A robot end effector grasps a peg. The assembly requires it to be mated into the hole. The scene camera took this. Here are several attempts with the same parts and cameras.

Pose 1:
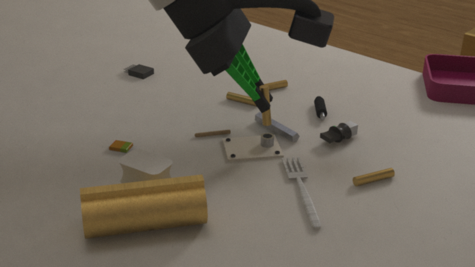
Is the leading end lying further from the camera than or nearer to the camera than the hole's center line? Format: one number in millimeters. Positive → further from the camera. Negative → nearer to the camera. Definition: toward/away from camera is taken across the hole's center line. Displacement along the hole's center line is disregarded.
3.6
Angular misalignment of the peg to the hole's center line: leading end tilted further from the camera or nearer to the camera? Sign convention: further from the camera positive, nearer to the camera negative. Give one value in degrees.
-3
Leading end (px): [267, 124]
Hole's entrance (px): [267, 135]
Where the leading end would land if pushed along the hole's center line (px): [266, 134]

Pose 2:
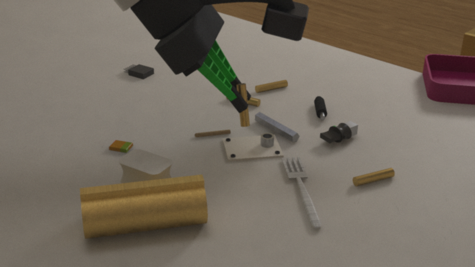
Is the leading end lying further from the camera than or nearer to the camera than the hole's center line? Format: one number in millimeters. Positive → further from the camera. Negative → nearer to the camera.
-24.6
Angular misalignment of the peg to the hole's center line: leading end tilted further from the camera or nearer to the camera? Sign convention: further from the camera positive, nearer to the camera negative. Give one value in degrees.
-14
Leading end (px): [245, 125]
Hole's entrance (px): [267, 135]
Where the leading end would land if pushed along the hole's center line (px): [245, 147]

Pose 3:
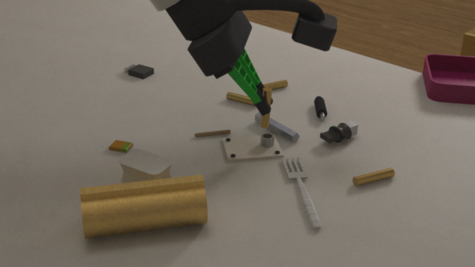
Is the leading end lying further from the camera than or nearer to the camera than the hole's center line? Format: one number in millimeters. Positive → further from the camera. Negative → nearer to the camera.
-0.7
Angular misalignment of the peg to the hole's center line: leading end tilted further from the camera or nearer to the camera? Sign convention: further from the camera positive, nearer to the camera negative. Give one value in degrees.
0
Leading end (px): [264, 126]
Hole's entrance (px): [267, 135]
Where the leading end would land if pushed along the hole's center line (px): [264, 136]

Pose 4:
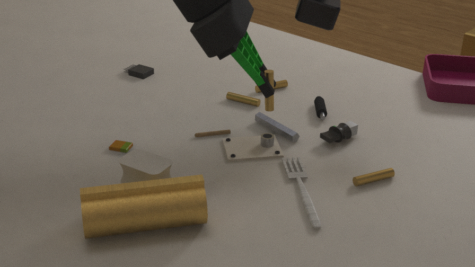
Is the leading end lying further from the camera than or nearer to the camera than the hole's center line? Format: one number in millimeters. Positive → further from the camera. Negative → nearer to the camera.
1.1
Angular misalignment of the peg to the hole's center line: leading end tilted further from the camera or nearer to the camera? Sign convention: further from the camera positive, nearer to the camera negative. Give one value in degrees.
-2
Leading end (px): [269, 109]
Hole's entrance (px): [267, 135]
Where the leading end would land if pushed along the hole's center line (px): [268, 135]

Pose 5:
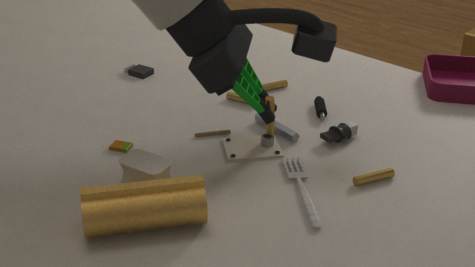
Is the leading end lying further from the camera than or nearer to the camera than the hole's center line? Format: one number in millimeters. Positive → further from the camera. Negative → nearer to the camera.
3.6
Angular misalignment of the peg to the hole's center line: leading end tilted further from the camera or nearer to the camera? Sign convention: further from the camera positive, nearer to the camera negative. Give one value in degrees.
7
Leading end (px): [270, 132]
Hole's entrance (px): [267, 135]
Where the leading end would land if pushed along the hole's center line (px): [270, 134]

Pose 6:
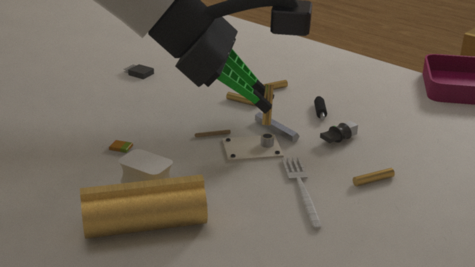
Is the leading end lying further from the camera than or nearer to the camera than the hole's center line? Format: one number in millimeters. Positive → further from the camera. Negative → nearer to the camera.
2.4
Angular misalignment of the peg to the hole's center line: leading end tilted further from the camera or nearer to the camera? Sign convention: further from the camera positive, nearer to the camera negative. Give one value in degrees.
-28
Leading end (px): [266, 125]
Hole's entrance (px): [267, 135]
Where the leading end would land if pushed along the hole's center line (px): [266, 134]
